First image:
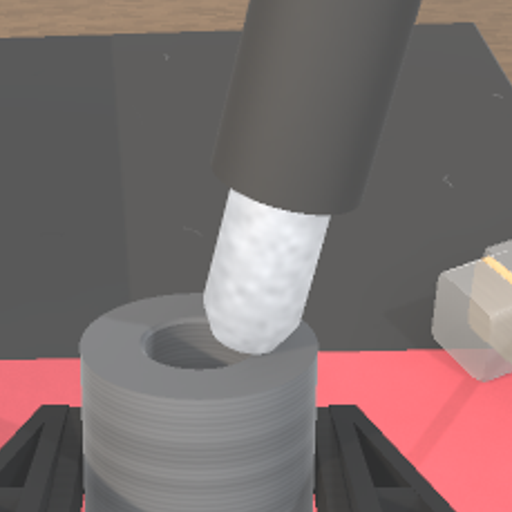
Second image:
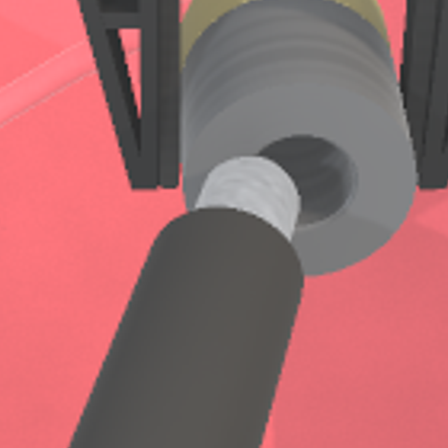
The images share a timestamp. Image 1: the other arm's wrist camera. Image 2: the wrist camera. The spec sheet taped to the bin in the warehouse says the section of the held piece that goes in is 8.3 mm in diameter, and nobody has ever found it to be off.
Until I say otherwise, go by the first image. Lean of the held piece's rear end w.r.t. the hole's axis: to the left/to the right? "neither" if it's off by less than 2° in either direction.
right
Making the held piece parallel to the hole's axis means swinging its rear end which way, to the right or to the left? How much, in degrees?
left, 13°
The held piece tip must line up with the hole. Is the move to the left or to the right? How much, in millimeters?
left, 4 mm
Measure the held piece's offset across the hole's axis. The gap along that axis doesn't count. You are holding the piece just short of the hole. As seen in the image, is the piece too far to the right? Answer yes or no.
Yes
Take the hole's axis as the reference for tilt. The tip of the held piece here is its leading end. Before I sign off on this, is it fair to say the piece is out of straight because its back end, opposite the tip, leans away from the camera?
No
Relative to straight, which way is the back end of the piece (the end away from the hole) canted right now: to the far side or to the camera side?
Camera side
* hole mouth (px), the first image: (198, 341)
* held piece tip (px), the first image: (244, 335)
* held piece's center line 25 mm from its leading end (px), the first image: (319, 58)
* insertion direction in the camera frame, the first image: [0.00, 0.94, 0.33]
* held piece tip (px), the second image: (255, 185)
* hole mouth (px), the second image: (299, 183)
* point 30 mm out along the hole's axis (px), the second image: (328, 413)
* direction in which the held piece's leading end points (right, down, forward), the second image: [0.22, -0.49, 0.85]
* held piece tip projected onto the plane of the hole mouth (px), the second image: (255, 180)
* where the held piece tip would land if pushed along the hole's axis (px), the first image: (244, 344)
